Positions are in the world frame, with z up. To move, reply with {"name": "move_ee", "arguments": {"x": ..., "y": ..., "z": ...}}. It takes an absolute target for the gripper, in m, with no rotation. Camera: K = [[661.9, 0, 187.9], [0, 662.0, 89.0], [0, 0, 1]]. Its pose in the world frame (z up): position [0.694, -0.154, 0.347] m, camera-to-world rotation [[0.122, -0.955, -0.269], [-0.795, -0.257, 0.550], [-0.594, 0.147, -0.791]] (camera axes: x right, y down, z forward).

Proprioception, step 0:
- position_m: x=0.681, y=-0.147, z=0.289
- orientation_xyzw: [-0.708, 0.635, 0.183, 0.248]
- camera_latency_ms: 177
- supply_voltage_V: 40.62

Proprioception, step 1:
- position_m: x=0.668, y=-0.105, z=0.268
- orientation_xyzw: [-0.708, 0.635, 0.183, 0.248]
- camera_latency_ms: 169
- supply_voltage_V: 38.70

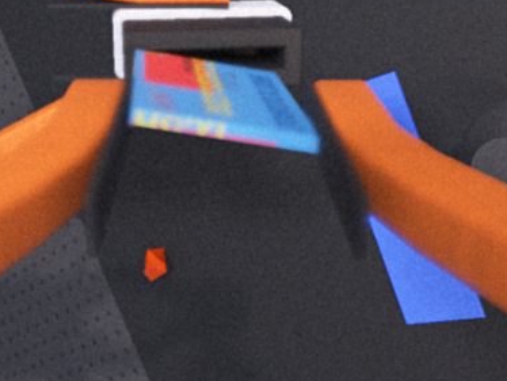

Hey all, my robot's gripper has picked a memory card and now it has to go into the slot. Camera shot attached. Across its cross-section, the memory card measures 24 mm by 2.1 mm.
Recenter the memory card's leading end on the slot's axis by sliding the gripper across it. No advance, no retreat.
{"name": "move_ee", "arguments": {"x": 0.667, "y": -0.107, "z": 0.266}}
